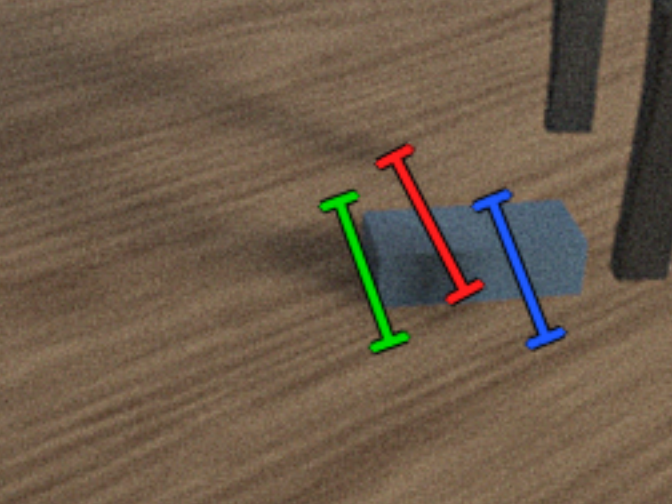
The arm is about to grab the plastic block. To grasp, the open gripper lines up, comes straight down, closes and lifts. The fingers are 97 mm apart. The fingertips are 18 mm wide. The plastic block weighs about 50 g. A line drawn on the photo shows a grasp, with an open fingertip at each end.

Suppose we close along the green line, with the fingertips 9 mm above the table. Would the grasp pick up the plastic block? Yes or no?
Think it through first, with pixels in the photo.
Open fingertips: (339, 201) and (389, 342)
Way in: clear.
The fingers overlap it by 13 mm from their tips.
Width at the pads: 31 mm
Once gripped, the pads press on it head-on.
Weight: about 50 g
Center of mass: (471, 252), 38 mm horizontally from the middle of where it's gripped
The pads can hold that.
Answer: Yes
